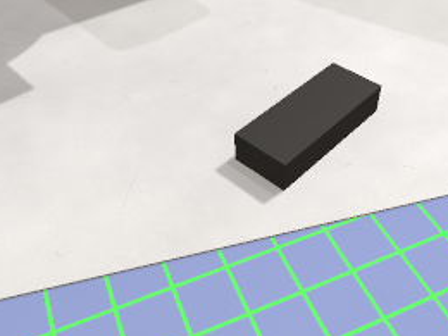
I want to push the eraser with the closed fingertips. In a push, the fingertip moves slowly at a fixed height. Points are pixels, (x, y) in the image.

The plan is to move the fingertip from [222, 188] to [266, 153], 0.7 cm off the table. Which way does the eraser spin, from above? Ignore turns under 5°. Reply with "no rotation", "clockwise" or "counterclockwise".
no rotation
